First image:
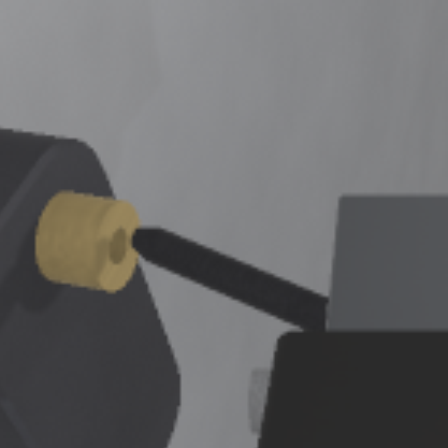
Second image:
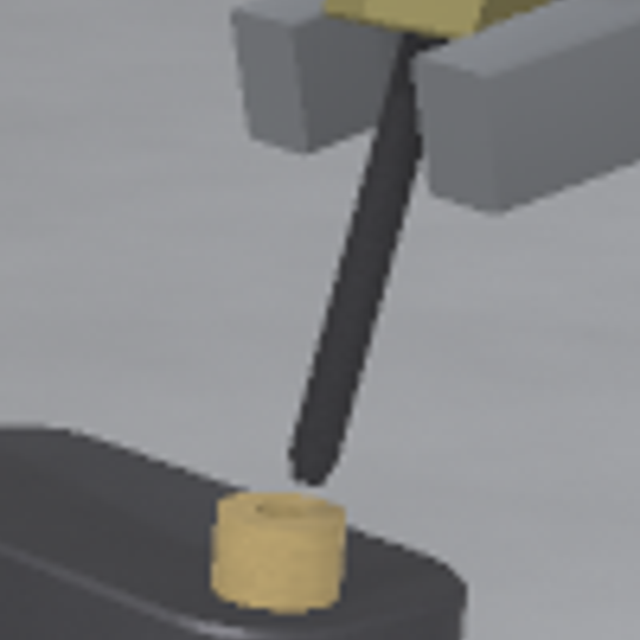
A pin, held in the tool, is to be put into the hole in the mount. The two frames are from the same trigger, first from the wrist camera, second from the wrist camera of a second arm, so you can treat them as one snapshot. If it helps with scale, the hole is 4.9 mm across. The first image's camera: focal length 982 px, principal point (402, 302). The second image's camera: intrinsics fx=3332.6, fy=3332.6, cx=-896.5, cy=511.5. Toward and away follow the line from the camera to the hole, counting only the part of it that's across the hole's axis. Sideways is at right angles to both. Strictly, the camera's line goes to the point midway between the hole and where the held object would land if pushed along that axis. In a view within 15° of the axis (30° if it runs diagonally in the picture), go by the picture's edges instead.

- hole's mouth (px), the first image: (118, 246)
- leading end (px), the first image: (138, 238)
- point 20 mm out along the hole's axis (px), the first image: (261, 271)
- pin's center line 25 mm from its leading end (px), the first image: (301, 307)
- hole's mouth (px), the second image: (281, 510)
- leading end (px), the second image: (306, 482)
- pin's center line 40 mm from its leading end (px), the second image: (415, 78)
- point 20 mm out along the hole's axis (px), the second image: (299, 314)
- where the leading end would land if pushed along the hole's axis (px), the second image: (303, 517)
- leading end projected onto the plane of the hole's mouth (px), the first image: (112, 233)
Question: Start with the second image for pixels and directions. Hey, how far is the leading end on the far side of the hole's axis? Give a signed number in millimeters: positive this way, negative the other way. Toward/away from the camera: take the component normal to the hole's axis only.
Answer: -1.6
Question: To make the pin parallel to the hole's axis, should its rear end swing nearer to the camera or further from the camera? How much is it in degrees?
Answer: nearer, 11 deg
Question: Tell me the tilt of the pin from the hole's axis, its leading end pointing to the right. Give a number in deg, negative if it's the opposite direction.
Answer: -9
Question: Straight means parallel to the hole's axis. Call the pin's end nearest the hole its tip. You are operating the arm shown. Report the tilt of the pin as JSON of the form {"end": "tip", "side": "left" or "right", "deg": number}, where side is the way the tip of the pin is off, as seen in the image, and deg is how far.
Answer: {"end": "tip", "side": "left", "deg": 9}
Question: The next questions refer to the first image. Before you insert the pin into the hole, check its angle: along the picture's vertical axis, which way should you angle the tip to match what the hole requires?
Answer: Down
